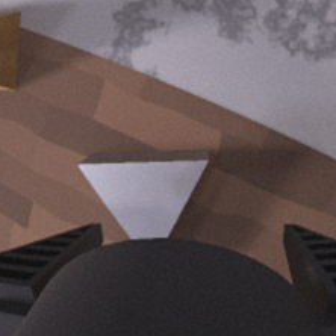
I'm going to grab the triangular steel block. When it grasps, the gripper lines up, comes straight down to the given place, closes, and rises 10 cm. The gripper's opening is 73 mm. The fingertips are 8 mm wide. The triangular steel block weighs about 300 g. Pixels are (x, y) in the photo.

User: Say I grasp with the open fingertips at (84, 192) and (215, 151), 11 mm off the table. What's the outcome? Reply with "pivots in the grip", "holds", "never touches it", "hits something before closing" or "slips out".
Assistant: holds
